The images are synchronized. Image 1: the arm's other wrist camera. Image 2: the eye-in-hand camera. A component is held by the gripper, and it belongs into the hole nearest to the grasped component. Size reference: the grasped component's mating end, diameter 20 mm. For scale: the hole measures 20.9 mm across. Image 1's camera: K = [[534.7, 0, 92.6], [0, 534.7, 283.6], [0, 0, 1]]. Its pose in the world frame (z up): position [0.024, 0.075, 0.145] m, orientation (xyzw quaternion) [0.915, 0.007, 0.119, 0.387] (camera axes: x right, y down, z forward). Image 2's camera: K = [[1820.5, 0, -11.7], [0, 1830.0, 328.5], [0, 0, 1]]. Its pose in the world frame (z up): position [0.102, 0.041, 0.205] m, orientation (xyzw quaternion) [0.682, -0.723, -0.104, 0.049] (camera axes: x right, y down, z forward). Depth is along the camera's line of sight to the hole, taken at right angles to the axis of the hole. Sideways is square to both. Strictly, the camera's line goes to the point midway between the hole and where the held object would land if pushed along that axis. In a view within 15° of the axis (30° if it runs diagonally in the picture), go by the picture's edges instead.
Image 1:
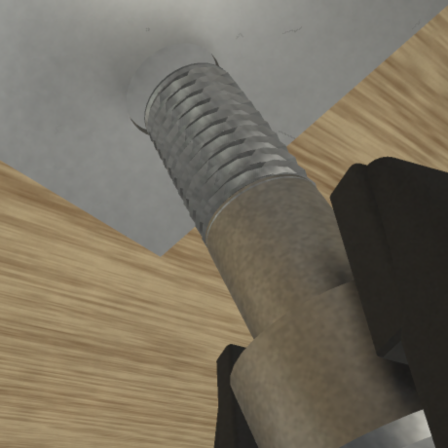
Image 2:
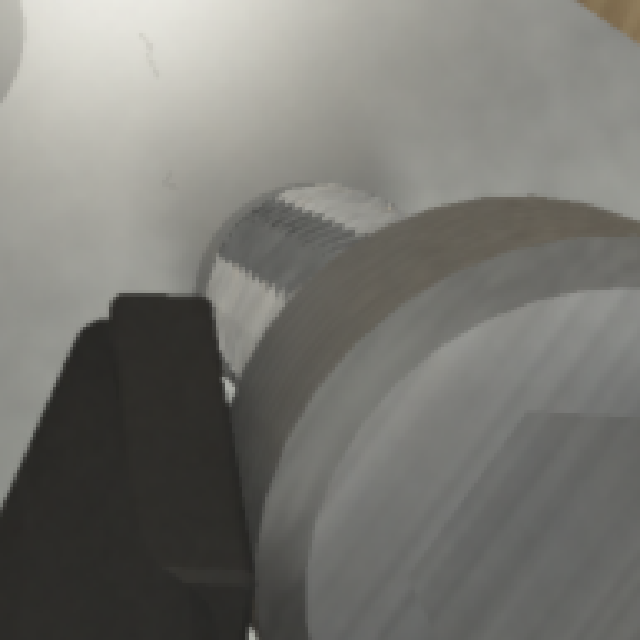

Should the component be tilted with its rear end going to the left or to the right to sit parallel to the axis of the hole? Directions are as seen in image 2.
Left
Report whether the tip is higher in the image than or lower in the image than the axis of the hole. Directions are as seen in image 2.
Higher
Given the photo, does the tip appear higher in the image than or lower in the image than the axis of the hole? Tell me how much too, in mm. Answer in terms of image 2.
Higher, 1 mm
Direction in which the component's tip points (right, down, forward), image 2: [0.01, -0.18, 0.98]
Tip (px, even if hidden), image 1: (188, 106)
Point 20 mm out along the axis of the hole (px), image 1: (208, 144)
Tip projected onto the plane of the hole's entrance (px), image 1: (180, 93)
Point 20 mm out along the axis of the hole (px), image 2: (336, 350)
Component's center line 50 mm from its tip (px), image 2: (460, 439)
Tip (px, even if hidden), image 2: (317, 297)
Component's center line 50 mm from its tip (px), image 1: (306, 293)
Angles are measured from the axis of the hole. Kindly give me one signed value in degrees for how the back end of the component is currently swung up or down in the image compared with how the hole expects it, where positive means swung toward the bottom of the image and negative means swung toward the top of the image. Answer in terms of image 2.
-2°
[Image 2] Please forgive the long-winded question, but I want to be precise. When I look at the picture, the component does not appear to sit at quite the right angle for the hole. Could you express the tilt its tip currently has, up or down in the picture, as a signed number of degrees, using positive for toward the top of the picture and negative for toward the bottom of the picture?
-2°
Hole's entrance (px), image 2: (311, 299)
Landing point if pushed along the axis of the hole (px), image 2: (311, 284)
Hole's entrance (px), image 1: (174, 93)
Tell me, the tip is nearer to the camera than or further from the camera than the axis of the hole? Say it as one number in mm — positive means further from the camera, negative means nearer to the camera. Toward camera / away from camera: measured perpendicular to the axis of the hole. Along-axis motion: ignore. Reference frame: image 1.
1
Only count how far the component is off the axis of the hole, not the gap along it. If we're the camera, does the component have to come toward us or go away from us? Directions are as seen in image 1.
toward us
